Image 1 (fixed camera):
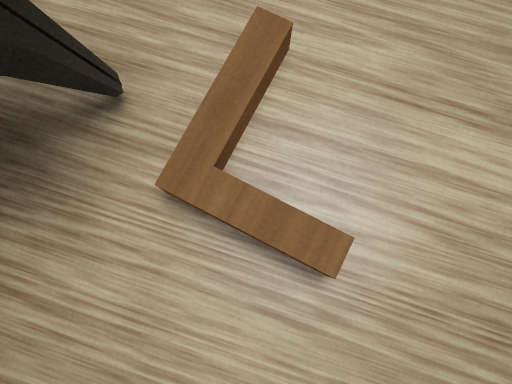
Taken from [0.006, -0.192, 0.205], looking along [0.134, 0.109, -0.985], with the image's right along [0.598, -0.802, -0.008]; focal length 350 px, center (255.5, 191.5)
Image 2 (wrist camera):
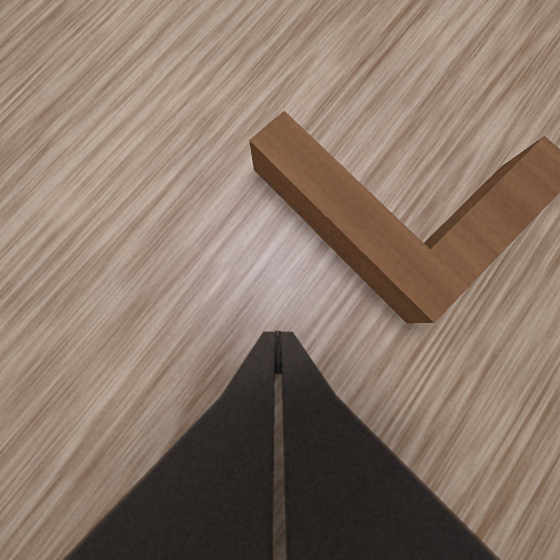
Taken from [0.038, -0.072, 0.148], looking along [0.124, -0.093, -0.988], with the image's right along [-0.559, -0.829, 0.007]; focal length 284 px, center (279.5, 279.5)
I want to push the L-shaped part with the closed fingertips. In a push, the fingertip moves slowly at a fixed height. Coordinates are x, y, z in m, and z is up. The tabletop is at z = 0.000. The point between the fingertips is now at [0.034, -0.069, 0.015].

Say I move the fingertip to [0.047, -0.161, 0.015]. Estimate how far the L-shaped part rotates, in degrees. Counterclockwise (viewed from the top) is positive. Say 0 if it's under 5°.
0

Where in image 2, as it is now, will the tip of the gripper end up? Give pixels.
[416, 207]

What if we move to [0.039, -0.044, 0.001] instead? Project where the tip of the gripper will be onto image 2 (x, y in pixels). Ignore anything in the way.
[230, 353]
